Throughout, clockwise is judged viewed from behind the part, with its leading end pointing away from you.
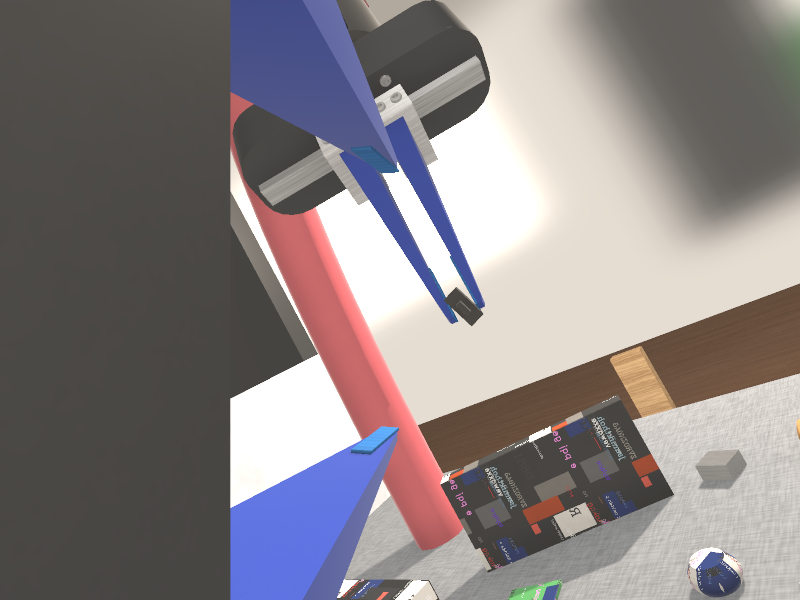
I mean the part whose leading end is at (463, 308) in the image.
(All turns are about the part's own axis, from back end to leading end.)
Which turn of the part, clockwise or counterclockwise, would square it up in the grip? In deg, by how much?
counterclockwise, 18 degrees
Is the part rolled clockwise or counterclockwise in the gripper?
clockwise
